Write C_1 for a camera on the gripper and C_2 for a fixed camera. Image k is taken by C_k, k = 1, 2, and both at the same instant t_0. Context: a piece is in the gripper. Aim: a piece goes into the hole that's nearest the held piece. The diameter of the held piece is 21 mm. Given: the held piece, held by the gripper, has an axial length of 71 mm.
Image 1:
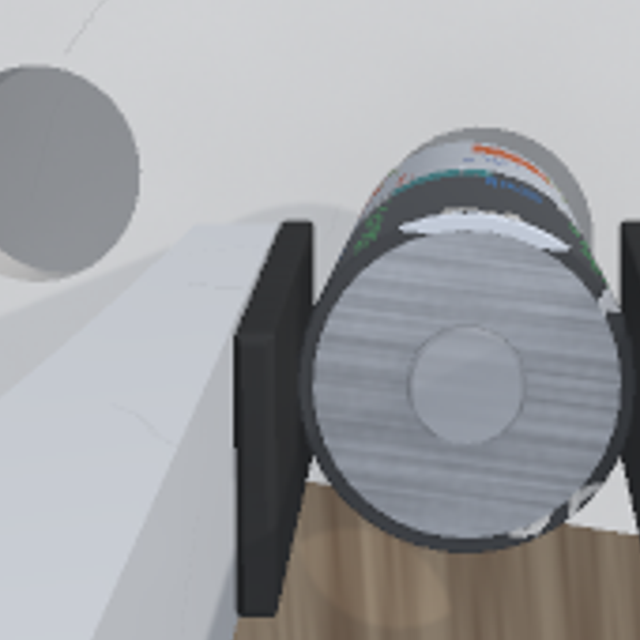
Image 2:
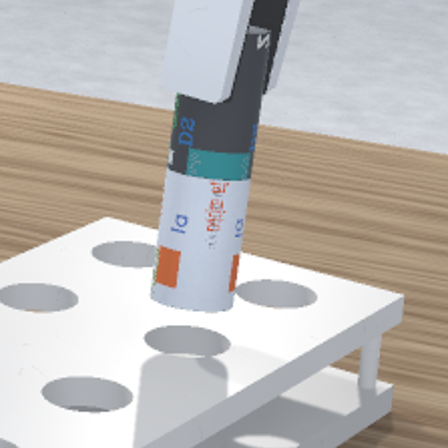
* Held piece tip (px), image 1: (466, 253)
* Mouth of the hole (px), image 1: (482, 238)
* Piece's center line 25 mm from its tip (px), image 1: (466, 288)
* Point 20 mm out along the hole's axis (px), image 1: (451, 263)
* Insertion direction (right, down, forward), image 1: [0.14, 0.00, 0.99]
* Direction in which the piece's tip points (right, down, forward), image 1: [0.00, 0.00, 1.00]
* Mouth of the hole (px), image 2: (187, 341)
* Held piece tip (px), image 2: (191, 302)
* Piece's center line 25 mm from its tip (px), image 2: (204, 205)
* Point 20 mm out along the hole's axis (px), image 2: (193, 267)
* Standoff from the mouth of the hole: 1.06 cm
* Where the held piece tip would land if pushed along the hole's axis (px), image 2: (187, 341)
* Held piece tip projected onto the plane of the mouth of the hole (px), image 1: (482, 240)
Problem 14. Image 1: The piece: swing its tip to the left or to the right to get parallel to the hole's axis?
Right
